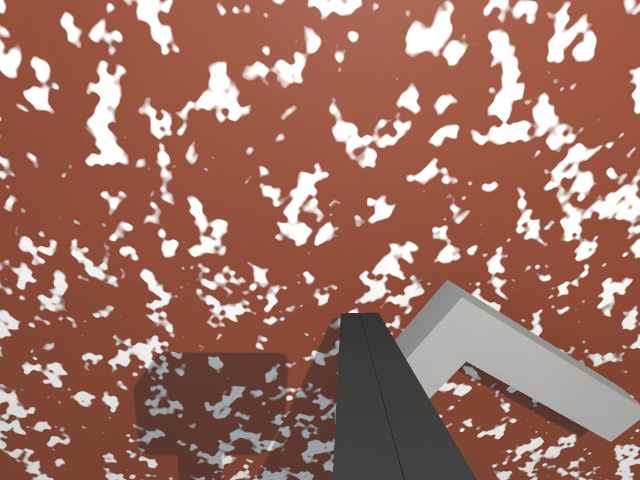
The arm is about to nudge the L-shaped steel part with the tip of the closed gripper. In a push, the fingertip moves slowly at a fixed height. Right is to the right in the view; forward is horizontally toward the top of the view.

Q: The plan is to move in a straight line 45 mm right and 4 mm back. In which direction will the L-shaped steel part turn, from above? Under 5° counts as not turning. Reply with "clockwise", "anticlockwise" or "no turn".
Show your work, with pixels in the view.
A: The push goes from [358, 321] to [470, 327].
In the view, it goes mostly right.
The center of mass is at [483, 373]. Projected to the push's height, it's at [486, 377].
The push's line passes above the center of mass.
Pushing right, above the center of mass, turns it clockwise.
Answer: clockwise

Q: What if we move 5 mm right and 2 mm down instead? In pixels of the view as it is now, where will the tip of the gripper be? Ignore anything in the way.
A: [370, 318]
